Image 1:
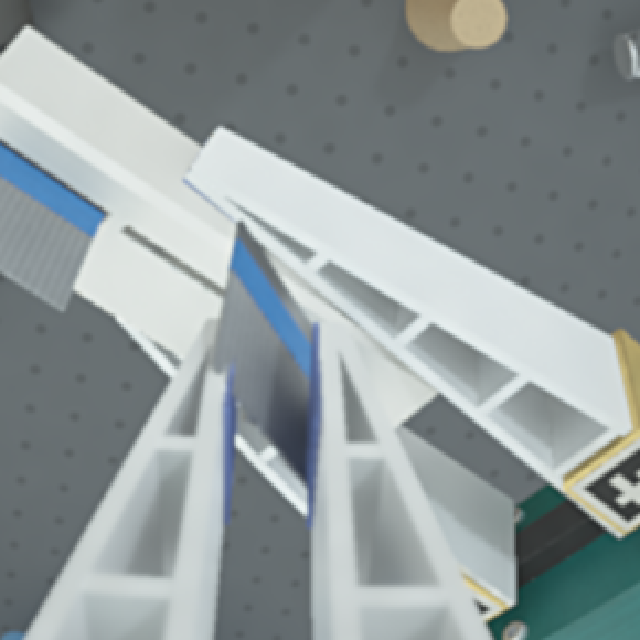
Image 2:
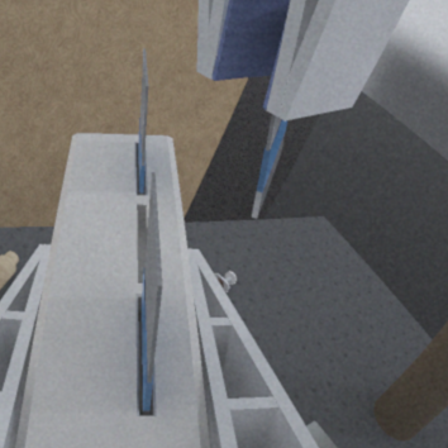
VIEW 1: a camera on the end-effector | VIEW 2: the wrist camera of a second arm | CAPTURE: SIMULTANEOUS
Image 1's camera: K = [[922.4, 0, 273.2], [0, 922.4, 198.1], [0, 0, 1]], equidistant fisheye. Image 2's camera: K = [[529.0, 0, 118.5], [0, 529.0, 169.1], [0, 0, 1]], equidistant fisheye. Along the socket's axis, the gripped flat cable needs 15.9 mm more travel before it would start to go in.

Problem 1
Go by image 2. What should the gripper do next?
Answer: Twist the gripped flat cable 23 degrees anticlockwise, as seen from its back end. Move the gripped flat cable 0.018 m to the left and 0.002 m away from the viewer. Then guide it straight in.
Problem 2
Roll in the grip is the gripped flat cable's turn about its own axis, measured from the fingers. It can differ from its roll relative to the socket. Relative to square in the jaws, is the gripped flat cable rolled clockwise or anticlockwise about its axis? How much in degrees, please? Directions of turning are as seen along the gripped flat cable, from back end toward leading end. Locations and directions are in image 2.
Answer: Anticlockwise, 31 degrees
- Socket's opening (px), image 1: [182, 268]
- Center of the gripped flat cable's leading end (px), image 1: [280, 281]
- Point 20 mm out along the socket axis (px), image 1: [158, 359]
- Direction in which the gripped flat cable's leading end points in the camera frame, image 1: [0.07, -0.52, 0.85]
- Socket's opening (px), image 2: [142, 239]
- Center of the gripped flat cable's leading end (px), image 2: [268, 180]
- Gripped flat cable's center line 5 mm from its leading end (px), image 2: [274, 150]
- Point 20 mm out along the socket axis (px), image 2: [149, 132]
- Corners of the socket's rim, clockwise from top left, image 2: [136, 203], [146, 203], [149, 282], [137, 281]
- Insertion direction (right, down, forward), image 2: [-0.02, 0.85, 0.52]
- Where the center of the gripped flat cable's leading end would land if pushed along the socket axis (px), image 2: [250, 263]
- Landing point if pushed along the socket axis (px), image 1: [288, 212]
